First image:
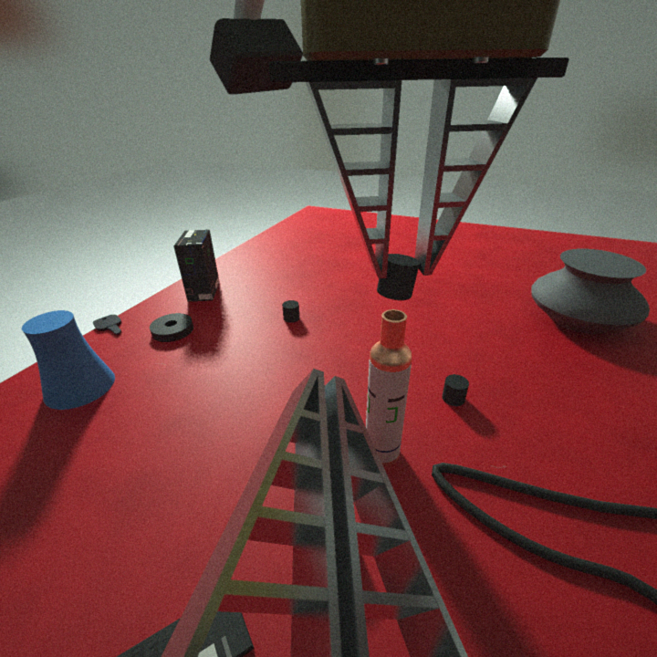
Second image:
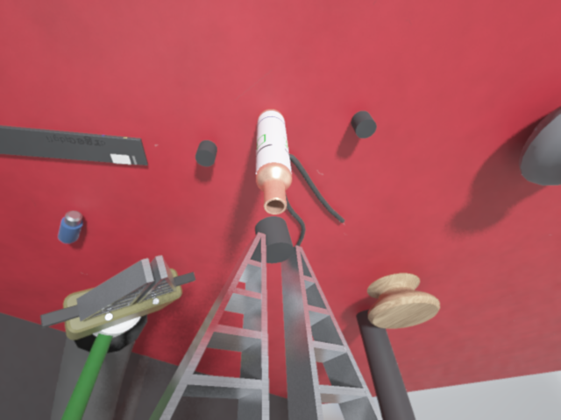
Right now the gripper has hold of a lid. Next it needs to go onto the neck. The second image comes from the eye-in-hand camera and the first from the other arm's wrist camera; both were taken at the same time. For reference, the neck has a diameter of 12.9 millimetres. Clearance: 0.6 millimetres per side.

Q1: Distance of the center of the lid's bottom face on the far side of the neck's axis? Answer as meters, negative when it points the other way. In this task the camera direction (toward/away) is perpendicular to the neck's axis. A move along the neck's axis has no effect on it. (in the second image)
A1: 0.0010
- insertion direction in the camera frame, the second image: [-0.05, -0.70, 0.71]
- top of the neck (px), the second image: (275, 206)
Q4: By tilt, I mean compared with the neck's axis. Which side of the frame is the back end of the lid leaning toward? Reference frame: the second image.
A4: Right
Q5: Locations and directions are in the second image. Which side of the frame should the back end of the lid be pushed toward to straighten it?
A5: Left
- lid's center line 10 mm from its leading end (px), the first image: (398, 274)
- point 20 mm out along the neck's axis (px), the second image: (276, 233)
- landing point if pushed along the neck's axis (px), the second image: (270, 208)
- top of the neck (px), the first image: (394, 315)
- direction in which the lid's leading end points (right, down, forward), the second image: [-0.20, -0.71, 0.68]
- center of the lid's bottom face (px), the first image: (394, 293)
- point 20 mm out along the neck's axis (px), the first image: (397, 280)
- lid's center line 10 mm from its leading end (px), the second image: (274, 241)
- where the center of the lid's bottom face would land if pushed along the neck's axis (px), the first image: (391, 318)
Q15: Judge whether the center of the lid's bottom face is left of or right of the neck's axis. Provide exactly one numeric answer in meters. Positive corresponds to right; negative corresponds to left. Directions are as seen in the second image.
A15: -0.0030
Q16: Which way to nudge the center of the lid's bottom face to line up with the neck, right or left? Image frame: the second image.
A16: right
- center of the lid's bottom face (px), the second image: (270, 226)
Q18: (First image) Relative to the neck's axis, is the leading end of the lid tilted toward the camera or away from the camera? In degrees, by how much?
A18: 6° toward
